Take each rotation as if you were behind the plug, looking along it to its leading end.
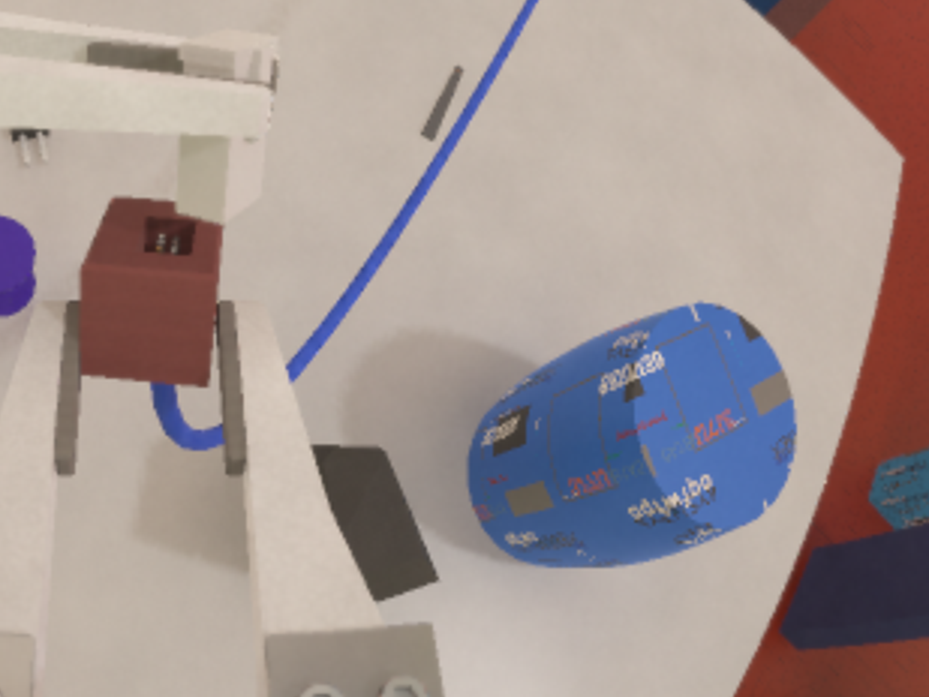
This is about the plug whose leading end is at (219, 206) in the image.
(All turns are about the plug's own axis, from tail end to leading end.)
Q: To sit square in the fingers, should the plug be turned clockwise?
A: No
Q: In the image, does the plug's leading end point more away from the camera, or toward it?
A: Away
